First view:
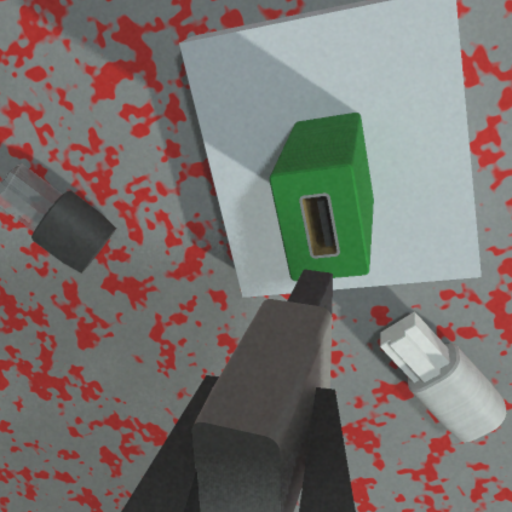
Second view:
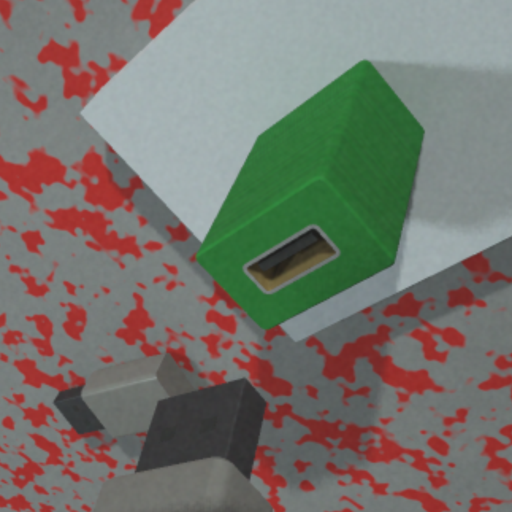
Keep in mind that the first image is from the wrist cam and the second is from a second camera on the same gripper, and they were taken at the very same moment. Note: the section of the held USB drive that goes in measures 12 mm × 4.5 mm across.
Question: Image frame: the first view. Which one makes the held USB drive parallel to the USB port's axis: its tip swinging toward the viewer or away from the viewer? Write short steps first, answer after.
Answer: If it were straight, the held USB drive would be seen about 33° from end-on
It's seen about 35° from end-on
Its back end leans 35 - 33 = 2° away from the viewer, so its tip points toward the viewer
So: Away
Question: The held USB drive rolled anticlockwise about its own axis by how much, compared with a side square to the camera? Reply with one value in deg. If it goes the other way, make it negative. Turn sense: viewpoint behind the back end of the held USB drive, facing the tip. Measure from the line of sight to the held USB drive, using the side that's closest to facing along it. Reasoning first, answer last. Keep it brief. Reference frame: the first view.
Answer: Across its tip, its midline runs from (303, 303) to (332, 307)
Square to the camera, that would run from (303, 299) to (331, 311)
So it's rolled about 19° anticlockwise
So: 19
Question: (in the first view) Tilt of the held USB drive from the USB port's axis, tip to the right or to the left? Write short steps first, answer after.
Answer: Tip at (317, 305)
30 mm back along its center line: (254, 448)
If it were straight, that would be at (289, 454)
The difference has a component of 34.9 px to the left
At about 9.29 px/mm, that's 34.9 / 9.29 = 3.8 mm
Its back end leans asin(3.8 / 30) = 7° that way, so its tip points to the right
So: Right
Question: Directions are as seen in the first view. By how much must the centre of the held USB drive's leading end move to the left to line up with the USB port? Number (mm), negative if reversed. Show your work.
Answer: Tip at (317, 305), USB port at (319, 226)
Gap along the axis ≈ 29.7 mm
Pushed straight in, it lands at (333, 222)
Its miss has a component of 12.4 px to the right
Scale that way ≈ 5.28 px/mm
Offset = 12.4 / 5.28 = 2.3 mm
So: 2.3
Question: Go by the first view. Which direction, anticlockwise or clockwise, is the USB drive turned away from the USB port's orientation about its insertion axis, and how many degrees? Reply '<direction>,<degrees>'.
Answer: clockwise,11
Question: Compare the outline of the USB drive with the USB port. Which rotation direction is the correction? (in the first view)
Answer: Counterclockwise
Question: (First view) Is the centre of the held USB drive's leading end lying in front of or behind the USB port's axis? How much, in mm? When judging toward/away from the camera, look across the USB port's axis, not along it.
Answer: In front, 1.5 mm
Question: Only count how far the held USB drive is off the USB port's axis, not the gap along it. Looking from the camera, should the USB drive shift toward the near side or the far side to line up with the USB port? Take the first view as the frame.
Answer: Far side
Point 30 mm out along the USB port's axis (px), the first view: (300, 311)
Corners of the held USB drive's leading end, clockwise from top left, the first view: (303, 268), (333, 272), (331, 341), (302, 336)
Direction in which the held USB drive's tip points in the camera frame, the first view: [0.33, -0.40, 0.86]
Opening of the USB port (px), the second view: (290, 260)
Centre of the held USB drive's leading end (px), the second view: (211, 400)
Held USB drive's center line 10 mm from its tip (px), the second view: (190, 476)
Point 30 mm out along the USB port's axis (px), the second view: (230, 416)
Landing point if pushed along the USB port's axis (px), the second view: (273, 248)
